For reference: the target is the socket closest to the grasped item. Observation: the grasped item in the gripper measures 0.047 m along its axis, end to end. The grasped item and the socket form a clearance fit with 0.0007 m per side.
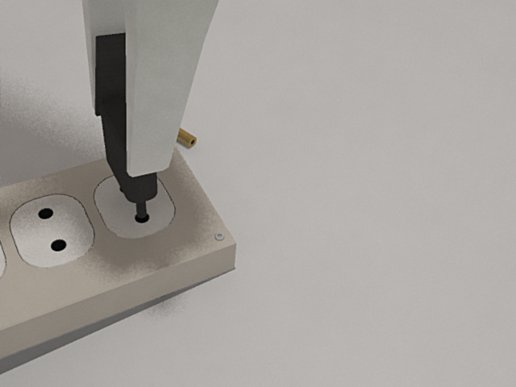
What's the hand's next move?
It's lined up and straight, so slide it straight in.
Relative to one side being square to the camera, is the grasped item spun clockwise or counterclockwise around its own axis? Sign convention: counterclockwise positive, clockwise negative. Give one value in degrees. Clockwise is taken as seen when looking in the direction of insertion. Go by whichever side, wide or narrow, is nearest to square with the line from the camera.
+17
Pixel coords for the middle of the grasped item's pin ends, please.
(133,199)
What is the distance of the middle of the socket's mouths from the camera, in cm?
29.5 cm
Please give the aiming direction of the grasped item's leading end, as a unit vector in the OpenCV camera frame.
[-0.08, 0.67, 0.74]
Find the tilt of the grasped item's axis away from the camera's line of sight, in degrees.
42°
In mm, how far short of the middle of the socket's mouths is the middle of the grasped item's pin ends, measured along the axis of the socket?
2 mm
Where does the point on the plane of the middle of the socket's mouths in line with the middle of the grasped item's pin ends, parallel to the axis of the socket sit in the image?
(134,202)
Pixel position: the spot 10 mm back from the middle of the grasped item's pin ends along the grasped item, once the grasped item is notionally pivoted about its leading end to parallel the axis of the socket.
(132,184)
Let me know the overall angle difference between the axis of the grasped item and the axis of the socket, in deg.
0°
